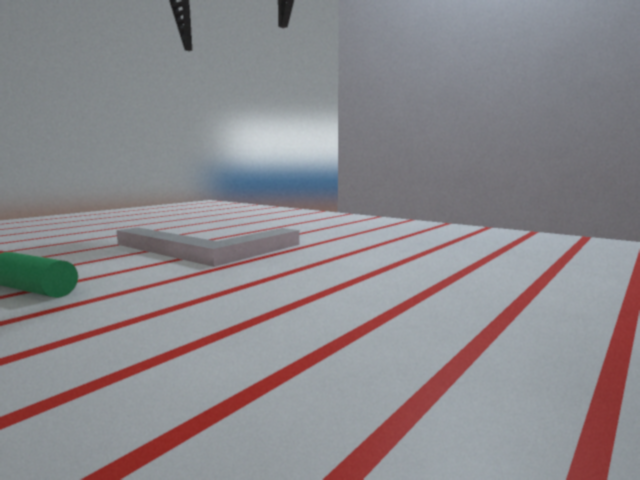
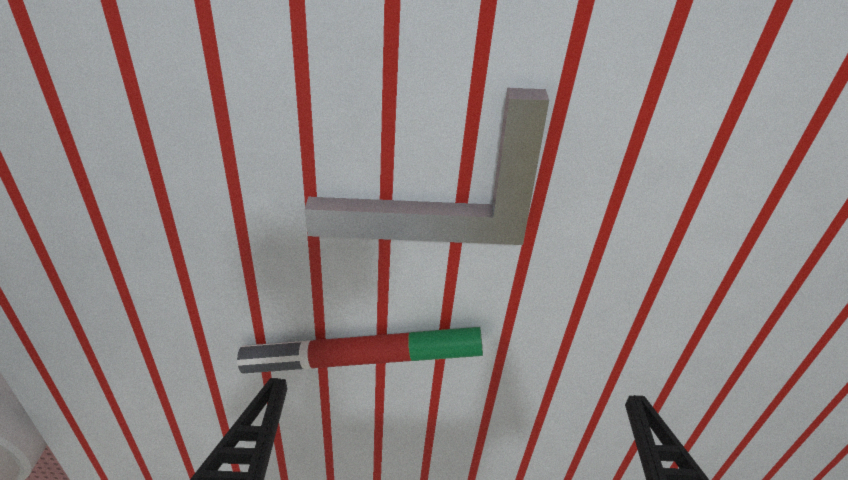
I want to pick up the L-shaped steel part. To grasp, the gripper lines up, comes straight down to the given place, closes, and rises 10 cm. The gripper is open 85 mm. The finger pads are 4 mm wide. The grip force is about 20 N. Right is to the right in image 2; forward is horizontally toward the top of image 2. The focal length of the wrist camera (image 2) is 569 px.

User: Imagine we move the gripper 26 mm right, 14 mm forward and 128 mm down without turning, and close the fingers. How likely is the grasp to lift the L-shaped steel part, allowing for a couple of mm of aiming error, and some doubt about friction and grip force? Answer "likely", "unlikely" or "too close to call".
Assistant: likely
